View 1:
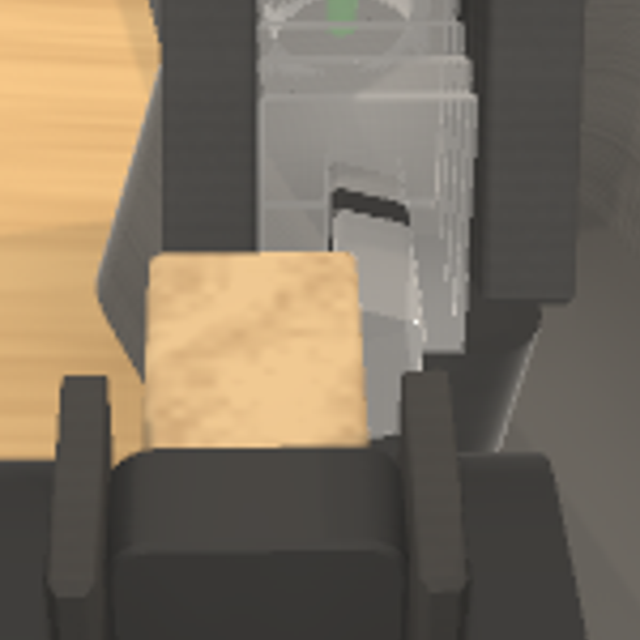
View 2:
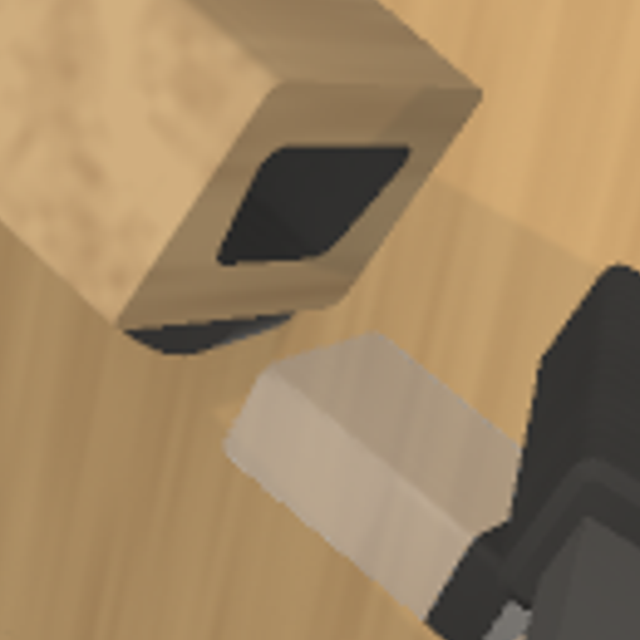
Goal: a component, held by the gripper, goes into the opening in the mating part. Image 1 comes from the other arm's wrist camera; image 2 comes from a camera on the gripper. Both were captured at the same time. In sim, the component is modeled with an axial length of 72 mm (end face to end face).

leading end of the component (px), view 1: (381, 377)
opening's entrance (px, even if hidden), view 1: (254, 370)
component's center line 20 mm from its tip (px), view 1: (360, 197)
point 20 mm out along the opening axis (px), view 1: (251, 163)
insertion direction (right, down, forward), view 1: [0.00, 0.66, -0.75]
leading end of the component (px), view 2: (294, 391)
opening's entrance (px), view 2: (309, 203)
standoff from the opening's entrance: 0.0027 m
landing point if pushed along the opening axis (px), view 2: (247, 348)
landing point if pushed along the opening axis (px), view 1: (383, 407)
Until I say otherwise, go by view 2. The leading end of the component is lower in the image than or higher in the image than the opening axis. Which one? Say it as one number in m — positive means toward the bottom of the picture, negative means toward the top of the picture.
0.0057
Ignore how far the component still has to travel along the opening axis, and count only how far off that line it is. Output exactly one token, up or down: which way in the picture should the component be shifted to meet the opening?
up
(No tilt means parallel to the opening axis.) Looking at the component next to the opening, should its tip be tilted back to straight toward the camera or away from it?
Its tip should be tilted back away from the camera.
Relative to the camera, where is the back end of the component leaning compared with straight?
Away from the camera
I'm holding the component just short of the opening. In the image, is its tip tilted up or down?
Down
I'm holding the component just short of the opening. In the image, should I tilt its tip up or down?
Up
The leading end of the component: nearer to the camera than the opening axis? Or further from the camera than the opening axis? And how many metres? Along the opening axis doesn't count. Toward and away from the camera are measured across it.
further, 0.0055 m
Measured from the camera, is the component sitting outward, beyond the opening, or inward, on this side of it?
Outward
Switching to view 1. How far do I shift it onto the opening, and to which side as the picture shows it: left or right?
7.2 mm to the left
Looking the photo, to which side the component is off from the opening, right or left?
Right
